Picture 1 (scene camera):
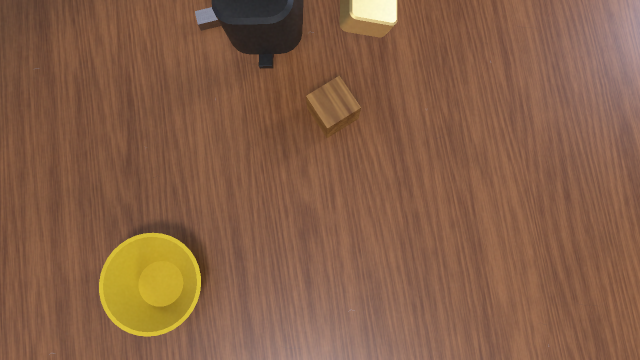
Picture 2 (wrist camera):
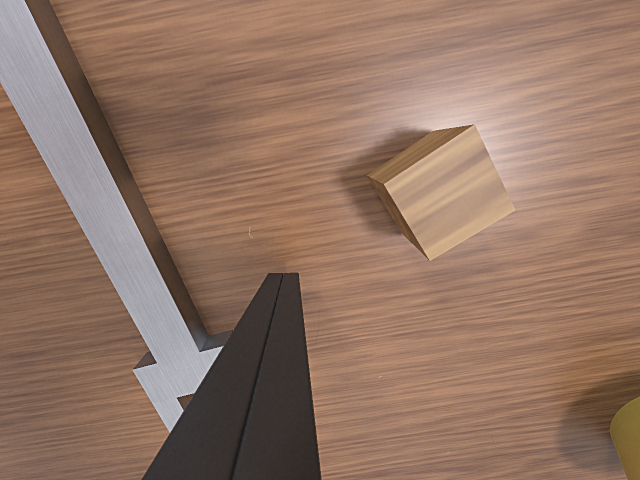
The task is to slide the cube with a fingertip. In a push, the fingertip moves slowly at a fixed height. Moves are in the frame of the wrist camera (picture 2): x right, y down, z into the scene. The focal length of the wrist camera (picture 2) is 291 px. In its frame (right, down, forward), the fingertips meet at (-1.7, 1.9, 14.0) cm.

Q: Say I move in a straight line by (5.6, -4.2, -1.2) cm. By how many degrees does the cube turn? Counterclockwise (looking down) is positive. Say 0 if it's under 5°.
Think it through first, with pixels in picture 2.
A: The push goes from (284, 280) to (407, 189).
In picture 2, it goes mostly right.
The center of mass is at (431, 190). Projected to the push's height, it's at (427, 189).
The push's line passes above the center of mass.
Pushing right, above the center of mass, turns it clockwise.
Answer: -14

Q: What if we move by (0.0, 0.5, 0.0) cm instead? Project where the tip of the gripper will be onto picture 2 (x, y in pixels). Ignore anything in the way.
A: (284, 290)

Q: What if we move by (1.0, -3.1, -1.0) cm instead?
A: (302, 215)
